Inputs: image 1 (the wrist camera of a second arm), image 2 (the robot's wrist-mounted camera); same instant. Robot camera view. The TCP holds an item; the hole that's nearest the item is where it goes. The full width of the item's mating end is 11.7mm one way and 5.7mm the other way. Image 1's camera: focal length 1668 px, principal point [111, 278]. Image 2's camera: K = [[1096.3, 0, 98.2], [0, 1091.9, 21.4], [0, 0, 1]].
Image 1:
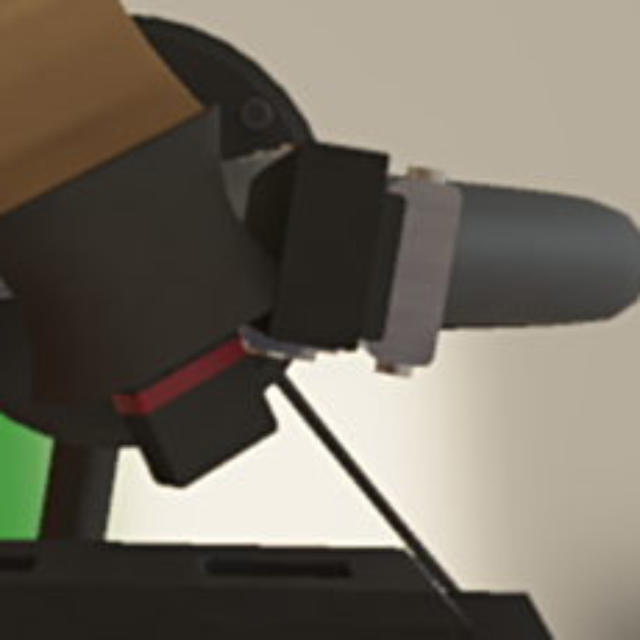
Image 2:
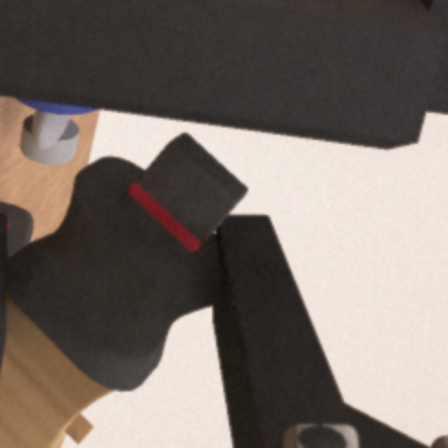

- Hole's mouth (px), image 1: [277, 567]
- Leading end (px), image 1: [219, 458]
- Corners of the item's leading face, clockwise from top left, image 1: [157, 486], [252, 428], [281, 430], [183, 490]
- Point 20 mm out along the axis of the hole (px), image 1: [282, 347]
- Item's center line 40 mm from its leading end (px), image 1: [31, 55]
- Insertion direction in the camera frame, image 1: [-0.02, 1.00, 0.05]
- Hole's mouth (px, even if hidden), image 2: [266, 100]
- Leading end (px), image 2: [210, 164]
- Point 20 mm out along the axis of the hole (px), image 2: [237, 237]
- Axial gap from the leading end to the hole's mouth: 9.7 mm
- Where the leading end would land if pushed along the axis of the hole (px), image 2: [224, 96]
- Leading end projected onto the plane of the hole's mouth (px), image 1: [216, 564]
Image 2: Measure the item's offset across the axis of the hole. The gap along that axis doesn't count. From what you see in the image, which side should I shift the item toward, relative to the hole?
The right
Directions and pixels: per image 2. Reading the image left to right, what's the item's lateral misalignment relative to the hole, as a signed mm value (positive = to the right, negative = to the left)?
-5.2 mm
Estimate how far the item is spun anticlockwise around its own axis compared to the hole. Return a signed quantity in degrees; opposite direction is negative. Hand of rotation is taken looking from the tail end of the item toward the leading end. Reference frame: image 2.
26
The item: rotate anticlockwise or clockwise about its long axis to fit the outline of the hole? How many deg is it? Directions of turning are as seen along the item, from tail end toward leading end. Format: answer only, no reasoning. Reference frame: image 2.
Clockwise, 26°
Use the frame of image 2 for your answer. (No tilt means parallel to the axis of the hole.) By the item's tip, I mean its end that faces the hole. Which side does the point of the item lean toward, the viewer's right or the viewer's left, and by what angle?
The viewer's right, 27°
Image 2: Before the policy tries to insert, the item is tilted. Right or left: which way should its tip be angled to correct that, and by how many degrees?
Left, 27 degrees
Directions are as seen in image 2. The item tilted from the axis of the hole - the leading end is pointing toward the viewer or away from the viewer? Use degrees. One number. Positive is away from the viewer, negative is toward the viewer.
-1
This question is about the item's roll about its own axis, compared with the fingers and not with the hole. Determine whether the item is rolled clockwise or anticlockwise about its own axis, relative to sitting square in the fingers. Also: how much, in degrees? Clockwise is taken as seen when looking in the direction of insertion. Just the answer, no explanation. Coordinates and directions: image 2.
Anticlockwise, 29°
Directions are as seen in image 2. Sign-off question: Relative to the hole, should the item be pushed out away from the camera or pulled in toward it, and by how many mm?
Out away from the camera, 1.5 mm
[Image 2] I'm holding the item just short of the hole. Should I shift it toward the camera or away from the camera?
I should shift it away from the camera.
